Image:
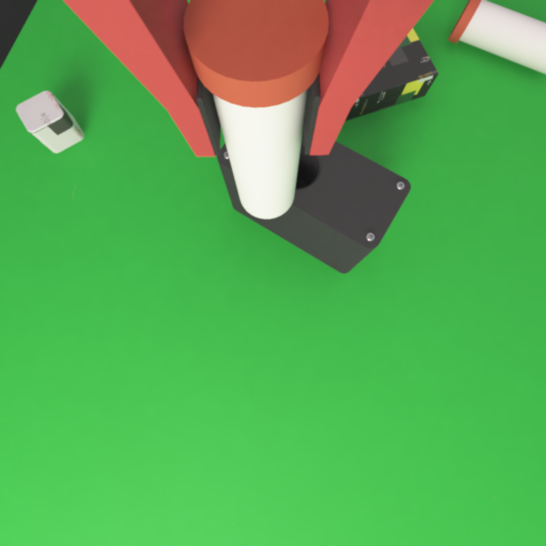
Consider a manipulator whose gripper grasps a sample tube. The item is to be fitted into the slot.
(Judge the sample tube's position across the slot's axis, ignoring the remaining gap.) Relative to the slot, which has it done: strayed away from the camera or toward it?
toward

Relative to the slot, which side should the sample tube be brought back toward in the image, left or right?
Right

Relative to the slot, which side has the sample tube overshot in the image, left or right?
Left
